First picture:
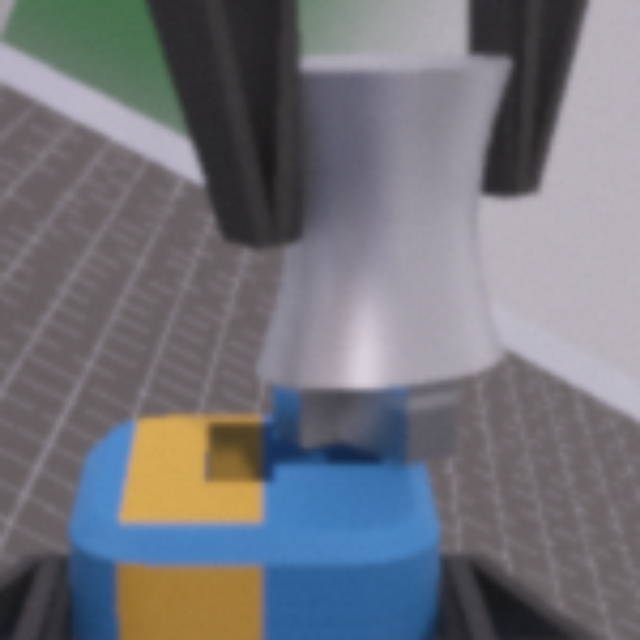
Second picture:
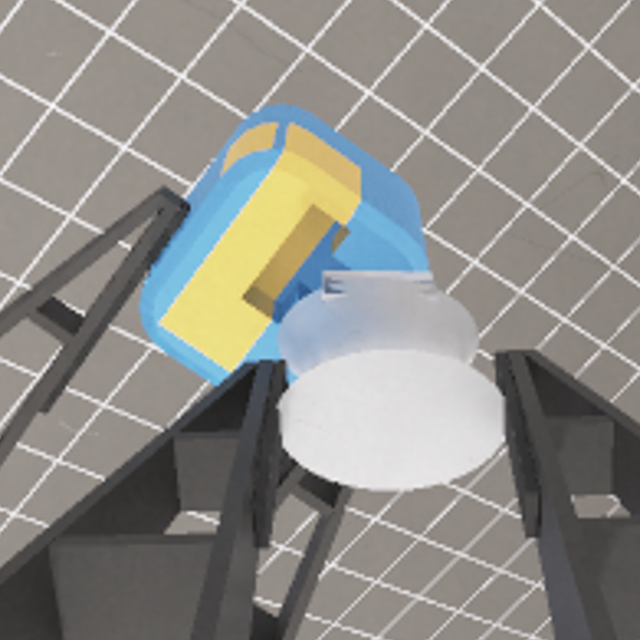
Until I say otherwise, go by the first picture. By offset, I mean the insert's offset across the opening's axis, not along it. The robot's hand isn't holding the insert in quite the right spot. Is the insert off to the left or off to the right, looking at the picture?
It's off to the right.
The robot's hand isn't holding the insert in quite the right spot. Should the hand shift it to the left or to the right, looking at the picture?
It should shift it to the left.
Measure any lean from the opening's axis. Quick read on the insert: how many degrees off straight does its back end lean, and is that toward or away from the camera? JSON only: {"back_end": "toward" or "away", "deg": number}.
{"back_end": "away", "deg": 4}
